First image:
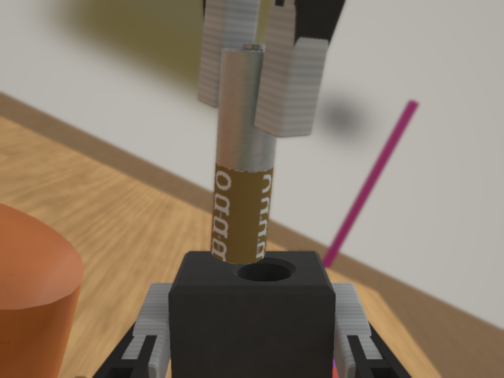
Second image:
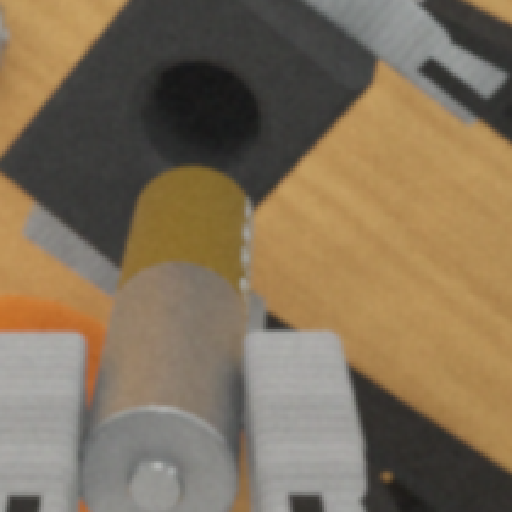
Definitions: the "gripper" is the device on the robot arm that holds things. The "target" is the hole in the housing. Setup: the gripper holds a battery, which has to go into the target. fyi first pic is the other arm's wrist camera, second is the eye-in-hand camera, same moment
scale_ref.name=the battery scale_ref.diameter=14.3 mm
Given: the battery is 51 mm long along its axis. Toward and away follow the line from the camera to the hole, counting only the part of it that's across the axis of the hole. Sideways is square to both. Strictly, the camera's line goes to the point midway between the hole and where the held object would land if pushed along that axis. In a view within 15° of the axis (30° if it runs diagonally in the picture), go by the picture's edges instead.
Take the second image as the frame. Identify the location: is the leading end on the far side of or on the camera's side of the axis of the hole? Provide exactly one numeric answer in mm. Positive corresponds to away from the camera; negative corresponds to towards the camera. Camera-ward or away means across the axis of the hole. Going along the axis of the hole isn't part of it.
8
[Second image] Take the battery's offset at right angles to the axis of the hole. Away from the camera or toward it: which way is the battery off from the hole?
away
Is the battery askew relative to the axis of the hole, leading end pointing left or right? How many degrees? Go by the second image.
7.4° left
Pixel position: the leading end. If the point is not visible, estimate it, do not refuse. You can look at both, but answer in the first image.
[237, 252]
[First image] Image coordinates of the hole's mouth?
[264, 268]
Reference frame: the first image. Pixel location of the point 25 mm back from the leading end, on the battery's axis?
[245, 158]
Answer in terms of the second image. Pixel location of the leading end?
[194, 219]
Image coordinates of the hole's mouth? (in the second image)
[198, 123]
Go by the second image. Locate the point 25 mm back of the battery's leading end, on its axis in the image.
[178, 328]
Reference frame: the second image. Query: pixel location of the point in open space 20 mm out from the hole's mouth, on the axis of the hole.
[161, 190]
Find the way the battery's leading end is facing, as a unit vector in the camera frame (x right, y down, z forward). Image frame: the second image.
[0.08, -0.32, 0.94]
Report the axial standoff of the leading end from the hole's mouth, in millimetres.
7
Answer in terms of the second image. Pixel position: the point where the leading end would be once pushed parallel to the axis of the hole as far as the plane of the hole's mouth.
[205, 194]
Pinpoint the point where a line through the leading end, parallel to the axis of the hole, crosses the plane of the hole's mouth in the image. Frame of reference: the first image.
[238, 278]
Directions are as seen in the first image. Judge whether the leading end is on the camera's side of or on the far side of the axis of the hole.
camera's side
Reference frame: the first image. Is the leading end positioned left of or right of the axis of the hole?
left
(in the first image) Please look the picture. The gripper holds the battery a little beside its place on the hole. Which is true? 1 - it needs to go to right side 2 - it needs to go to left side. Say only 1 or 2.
1
